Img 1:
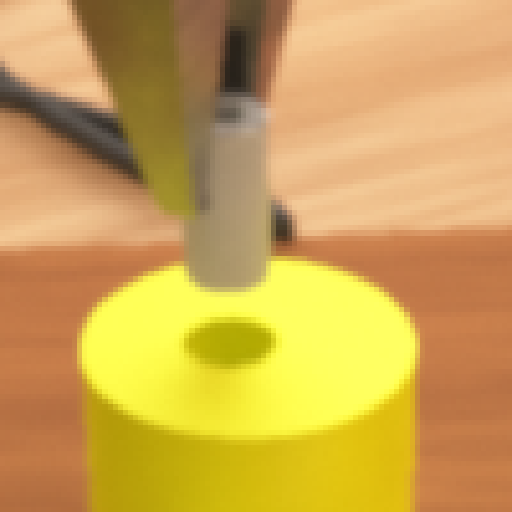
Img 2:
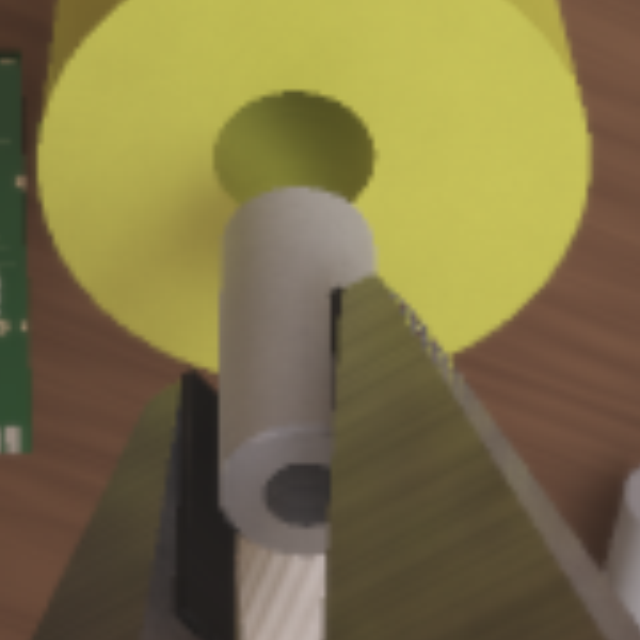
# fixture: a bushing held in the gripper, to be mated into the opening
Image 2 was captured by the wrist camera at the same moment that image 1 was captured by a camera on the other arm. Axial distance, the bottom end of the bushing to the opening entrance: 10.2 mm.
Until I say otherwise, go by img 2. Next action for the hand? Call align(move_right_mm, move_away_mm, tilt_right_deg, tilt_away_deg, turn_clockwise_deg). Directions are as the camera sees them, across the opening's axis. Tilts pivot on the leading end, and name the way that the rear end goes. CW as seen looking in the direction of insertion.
align(0.0, 0.0, 0, 0, 0)
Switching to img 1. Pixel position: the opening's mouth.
[230, 341]
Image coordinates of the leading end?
[228, 272]
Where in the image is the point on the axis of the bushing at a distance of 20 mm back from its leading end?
[223, 131]
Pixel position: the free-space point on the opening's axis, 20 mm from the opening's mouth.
[226, 203]
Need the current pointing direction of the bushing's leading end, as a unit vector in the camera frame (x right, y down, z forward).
[0.08, 0.89, 0.46]
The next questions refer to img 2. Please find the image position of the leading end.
[297, 248]
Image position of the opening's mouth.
[294, 158]
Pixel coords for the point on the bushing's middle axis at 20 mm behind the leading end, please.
[305, 465]
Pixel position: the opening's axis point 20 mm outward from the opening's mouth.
[301, 347]
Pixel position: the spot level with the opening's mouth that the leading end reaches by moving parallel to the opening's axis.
[293, 157]
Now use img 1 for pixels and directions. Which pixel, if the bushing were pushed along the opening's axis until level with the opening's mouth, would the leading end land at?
[230, 341]
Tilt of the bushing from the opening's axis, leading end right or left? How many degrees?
Right, 0.1 degrees
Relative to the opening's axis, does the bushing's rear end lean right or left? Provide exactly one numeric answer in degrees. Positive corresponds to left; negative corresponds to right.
+0.1
